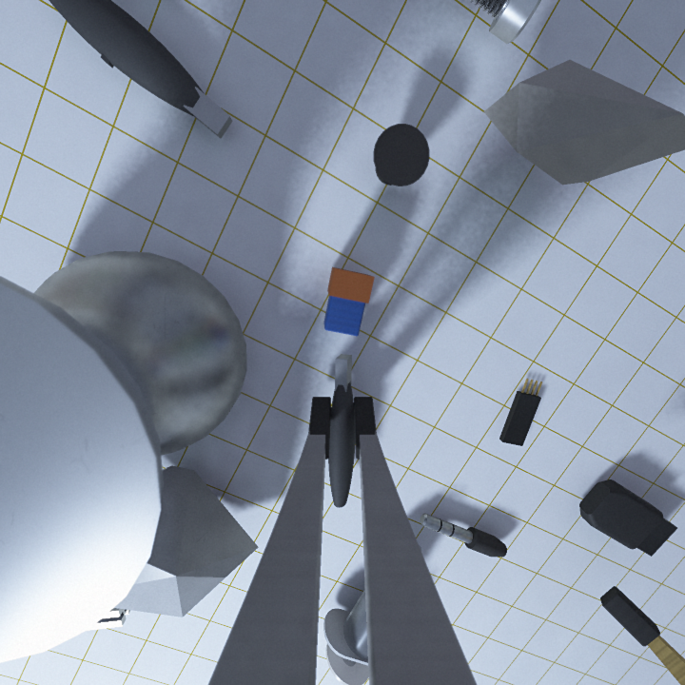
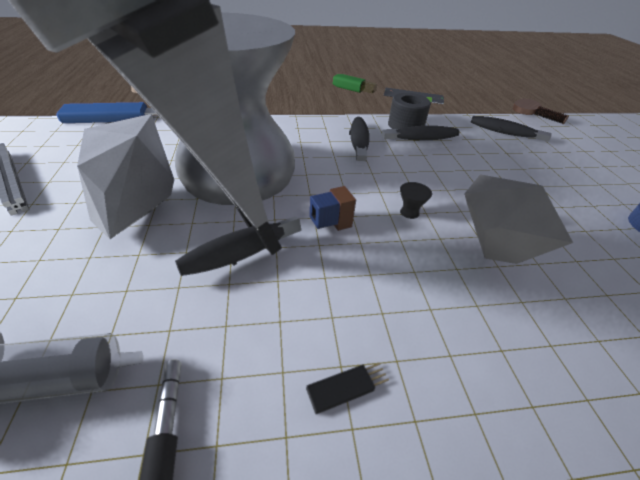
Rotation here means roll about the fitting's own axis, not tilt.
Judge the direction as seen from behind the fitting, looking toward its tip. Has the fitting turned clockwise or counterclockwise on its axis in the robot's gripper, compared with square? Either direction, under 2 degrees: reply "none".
Counterclockwise
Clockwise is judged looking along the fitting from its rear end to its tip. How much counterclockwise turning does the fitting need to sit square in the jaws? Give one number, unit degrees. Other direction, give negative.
-16
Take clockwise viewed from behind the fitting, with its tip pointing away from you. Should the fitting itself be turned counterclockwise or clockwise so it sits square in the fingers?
Clockwise
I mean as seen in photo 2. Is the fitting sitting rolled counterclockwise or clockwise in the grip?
Counterclockwise
